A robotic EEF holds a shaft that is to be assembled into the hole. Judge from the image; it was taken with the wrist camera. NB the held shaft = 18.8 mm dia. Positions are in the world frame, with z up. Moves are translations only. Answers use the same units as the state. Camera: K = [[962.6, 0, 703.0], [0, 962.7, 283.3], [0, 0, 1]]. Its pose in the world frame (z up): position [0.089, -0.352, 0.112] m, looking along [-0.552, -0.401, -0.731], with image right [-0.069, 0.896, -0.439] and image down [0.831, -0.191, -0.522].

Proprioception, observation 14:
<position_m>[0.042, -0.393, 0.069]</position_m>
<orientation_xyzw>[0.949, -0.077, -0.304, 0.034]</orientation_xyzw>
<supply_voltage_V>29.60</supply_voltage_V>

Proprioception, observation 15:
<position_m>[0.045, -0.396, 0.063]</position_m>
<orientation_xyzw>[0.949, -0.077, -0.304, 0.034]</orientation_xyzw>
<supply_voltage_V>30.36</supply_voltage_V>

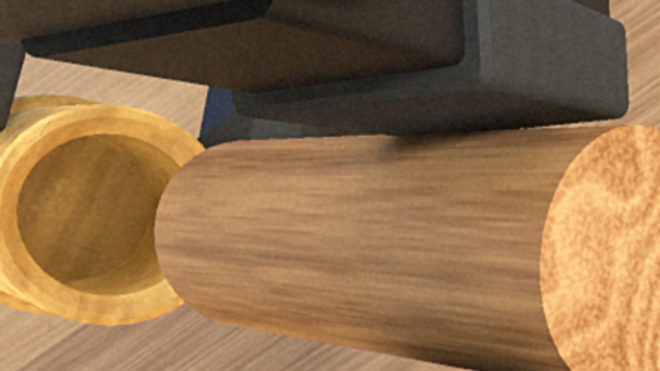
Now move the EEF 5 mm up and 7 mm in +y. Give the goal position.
[0.045, -0.389, 0.068]

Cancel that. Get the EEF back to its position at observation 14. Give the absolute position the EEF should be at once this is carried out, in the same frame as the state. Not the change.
[0.042, -0.393, 0.069]

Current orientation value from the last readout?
[0.949, -0.077, -0.304, 0.034]

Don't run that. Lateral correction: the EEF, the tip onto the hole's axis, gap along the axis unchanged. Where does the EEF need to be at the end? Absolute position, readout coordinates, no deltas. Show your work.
Now at [0.045, -0.396, 0.063]
Move by [0.002, -0.001, 0.003]
x: 0.045 + 0.002 = 0.047
y: -0.396 - 0.001 = -0.397
z: 0.063 + 0.003 = 0.066
Answer: [0.047, -0.397, 0.066]
